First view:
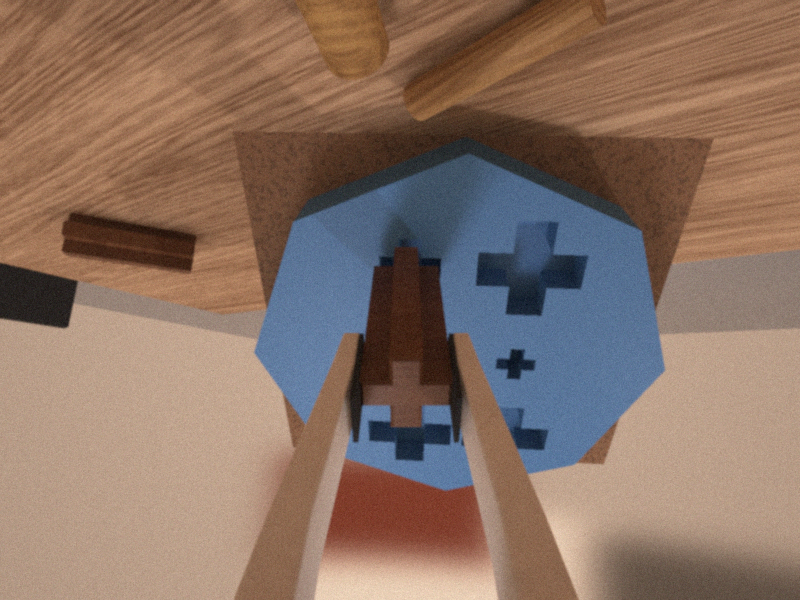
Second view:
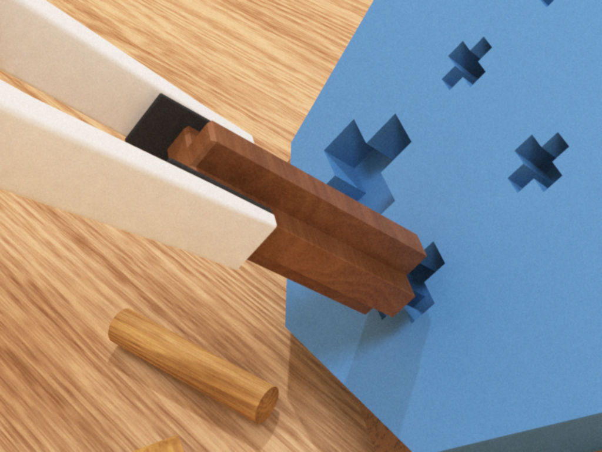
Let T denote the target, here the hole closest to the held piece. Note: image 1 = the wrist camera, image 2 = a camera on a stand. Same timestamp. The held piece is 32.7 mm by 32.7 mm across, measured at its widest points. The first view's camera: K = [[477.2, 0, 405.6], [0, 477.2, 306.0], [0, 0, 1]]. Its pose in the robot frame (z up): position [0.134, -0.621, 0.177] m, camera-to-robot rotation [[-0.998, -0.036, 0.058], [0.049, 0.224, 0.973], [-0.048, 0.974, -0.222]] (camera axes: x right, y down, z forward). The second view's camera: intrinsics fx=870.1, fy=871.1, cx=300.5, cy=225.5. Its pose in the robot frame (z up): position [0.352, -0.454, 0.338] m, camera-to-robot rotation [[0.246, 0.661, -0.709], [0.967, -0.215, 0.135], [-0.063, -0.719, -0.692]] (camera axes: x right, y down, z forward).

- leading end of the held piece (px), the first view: [406, 275]
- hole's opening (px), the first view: [410, 267]
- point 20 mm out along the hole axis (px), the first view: [407, 286]
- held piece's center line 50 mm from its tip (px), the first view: [406, 328]
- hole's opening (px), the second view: [407, 280]
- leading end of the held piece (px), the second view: [393, 276]
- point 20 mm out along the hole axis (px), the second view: [370, 262]
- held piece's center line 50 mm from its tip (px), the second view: [287, 222]
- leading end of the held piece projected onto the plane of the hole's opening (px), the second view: [408, 284]
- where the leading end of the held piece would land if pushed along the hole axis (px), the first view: [407, 267]
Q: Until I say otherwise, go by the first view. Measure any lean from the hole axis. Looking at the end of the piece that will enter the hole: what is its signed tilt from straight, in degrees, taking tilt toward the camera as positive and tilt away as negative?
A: -2°
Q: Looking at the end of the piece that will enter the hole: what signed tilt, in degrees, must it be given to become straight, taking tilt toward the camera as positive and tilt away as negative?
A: 2°
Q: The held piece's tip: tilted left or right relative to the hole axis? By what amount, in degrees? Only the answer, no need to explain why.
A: left, 4 degrees
